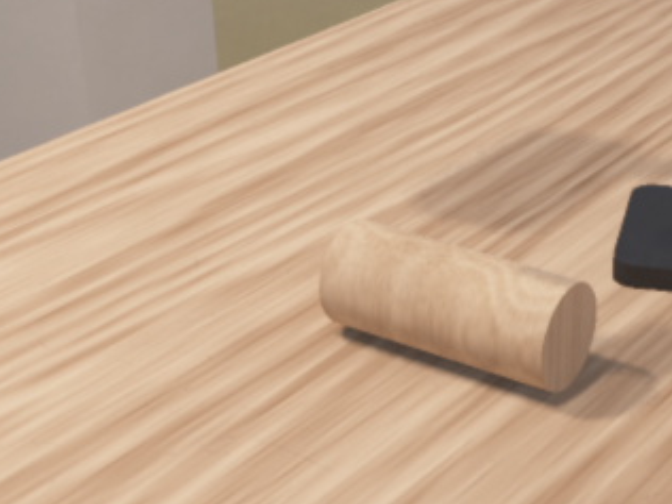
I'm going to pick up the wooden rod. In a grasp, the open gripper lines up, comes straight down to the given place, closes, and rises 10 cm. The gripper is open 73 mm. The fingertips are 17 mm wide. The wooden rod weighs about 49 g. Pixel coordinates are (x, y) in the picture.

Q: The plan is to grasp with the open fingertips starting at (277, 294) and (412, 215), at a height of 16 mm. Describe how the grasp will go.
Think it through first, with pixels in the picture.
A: Way in: clear.
Between the pads: nothing. They close 3 mm to the side of it.
Answer: The fingers miss it, and close on air.
